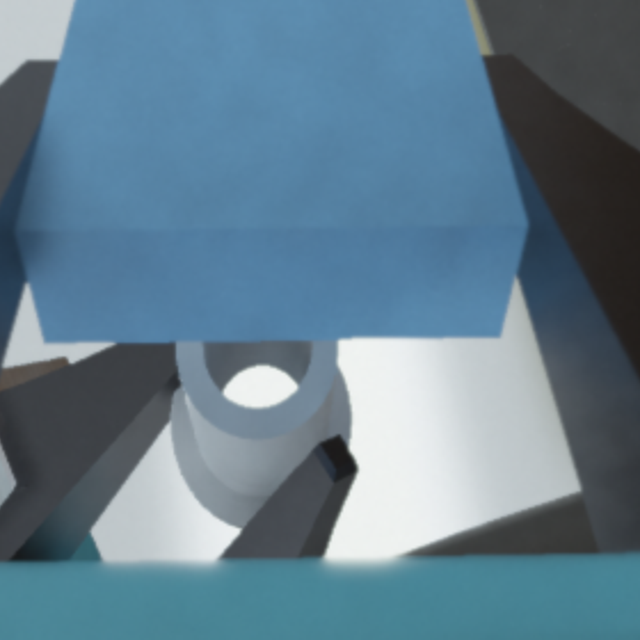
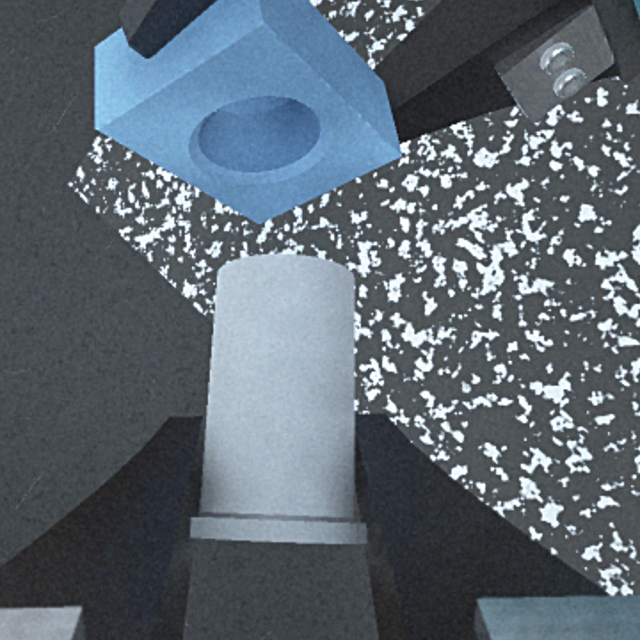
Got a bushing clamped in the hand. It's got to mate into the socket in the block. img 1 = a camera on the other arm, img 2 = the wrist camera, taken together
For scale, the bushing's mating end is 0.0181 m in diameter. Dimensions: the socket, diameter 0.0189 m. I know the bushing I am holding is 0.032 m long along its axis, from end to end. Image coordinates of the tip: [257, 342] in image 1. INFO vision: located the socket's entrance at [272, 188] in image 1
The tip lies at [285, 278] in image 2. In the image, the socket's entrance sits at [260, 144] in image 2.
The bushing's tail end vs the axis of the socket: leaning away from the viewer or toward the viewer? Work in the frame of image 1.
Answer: Away
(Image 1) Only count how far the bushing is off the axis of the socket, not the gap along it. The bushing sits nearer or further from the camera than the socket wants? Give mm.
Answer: Nearer, 2.1 mm.
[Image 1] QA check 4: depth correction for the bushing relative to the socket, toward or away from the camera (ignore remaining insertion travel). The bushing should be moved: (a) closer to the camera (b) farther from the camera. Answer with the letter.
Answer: b
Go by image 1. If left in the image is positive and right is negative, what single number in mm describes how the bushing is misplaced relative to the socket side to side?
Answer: +1.8 mm
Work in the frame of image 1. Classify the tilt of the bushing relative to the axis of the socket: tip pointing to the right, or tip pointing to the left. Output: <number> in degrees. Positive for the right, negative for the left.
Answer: -0.3
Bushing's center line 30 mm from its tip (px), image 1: [261, 414]
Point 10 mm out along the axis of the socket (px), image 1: [272, 248]
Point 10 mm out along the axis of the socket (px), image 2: [268, 199]
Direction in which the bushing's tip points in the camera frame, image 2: [0.04, -0.93, 0.37]
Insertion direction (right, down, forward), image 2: [-0.13, -0.87, 0.47]
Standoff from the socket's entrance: 24.2 mm
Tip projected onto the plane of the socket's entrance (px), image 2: [265, 133]
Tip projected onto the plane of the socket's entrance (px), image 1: [254, 207]
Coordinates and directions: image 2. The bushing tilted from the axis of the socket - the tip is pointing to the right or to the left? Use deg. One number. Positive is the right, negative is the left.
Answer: 9.7
